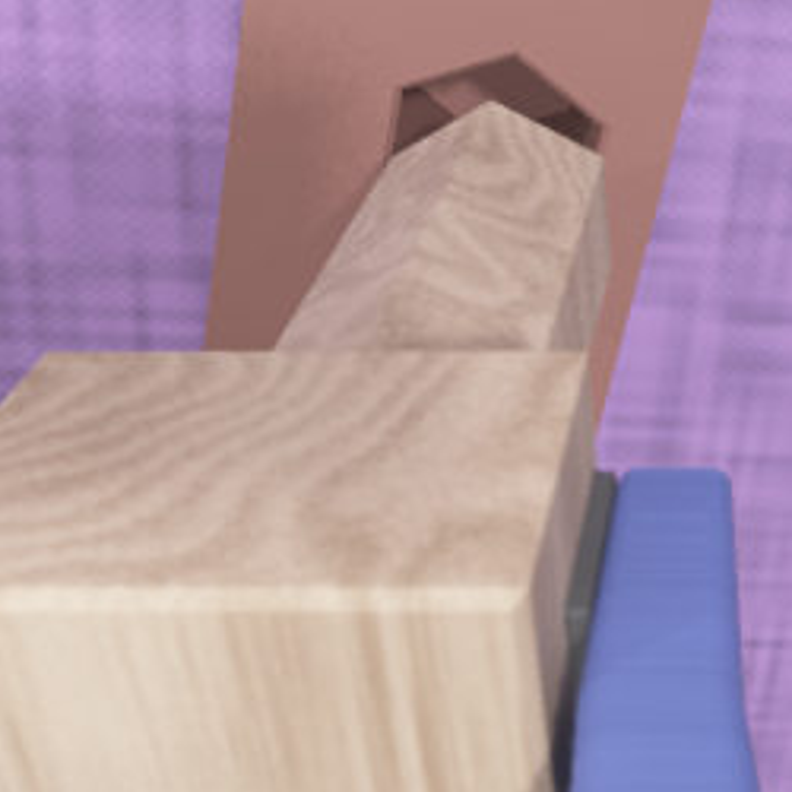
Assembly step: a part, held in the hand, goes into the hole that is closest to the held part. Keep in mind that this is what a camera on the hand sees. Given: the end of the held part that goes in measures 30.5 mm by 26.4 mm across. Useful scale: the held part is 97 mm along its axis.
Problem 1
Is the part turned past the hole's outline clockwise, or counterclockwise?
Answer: counterclockwise

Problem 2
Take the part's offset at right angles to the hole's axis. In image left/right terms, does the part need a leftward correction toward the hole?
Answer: Yes

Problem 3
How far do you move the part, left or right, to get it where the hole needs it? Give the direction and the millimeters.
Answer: 1.4 mm left

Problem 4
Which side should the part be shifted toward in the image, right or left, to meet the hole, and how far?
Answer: Left, 1.4 mm

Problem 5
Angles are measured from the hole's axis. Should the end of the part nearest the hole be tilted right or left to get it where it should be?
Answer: left

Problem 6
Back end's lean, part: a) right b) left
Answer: b
